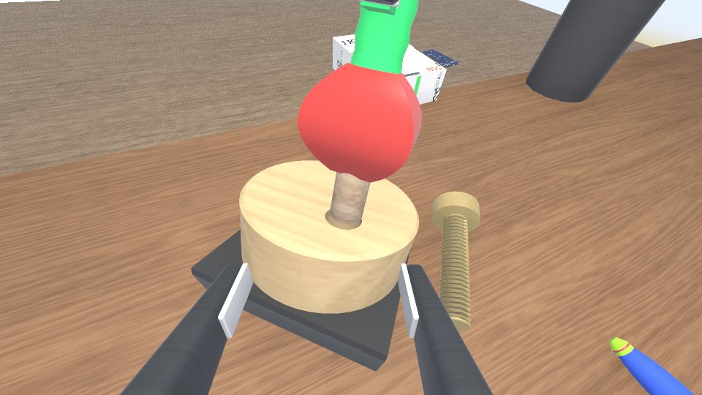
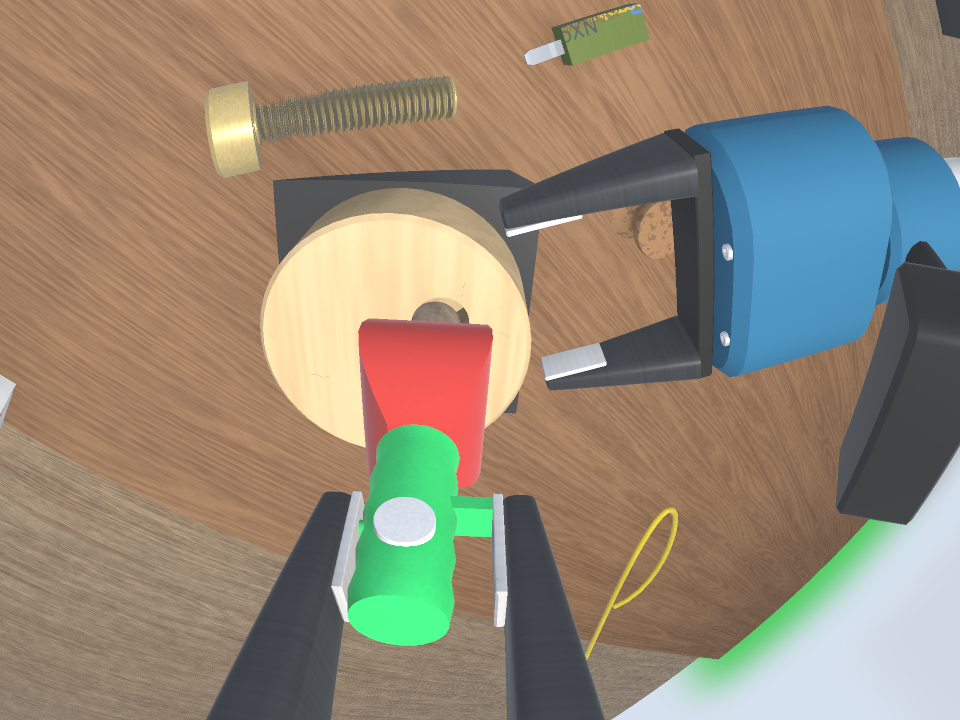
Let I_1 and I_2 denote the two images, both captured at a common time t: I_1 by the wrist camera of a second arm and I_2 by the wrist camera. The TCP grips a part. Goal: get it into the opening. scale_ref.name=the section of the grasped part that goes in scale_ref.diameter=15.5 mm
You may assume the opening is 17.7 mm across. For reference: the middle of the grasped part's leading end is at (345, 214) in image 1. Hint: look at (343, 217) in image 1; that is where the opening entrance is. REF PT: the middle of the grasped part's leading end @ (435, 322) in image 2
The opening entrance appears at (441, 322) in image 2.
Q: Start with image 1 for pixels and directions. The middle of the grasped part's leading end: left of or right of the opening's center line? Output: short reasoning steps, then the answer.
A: Leading end at (345, 214), opening at (343, 217)
Gap along the axis ≈ 0.8 mm
Pushed straight in, it lands at (345, 216)
Its miss has a component of 1.5 px right
Scale that way ≈ 2.1 px/mm
Offset = 1.5 / 2.1 = 0.7 mm
So: Right
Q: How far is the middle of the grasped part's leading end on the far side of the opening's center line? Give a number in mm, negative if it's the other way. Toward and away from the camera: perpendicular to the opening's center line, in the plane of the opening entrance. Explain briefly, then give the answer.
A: Image 1: leading end at (345, 214), opening at (343, 217)
Image 2: leading end at (435, 322), opening at (441, 322)
Let g be the gap along the axis, d the offset away from image 1's camera, and s the offset to the right in image 1
s ≈ 0.7 mm
In image 1 it looks 1.6 mm out along the axis: 0.82 g + 0.57 d = 1.6
In image 2 it looks -1.9 mm across the axis (right is positive): -0.95 d - 0.31 s = -1.9
Solving: g = 0.7 mm, d = 1.8 mm
So: +1.8
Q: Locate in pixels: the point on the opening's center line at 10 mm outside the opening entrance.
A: (347, 200)
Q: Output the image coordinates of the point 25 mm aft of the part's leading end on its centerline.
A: (355, 167)
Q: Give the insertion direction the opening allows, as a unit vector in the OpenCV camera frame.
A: [-0.18, 0.85, 0.50]
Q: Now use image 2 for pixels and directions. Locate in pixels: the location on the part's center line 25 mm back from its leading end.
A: (429, 363)
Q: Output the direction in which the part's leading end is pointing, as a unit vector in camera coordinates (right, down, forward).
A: [-0.01, -0.53, 0.85]
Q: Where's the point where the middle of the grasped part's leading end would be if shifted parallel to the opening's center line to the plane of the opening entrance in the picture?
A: (436, 321)
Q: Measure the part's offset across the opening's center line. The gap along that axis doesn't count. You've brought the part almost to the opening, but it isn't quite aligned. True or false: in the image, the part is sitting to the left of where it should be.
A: True
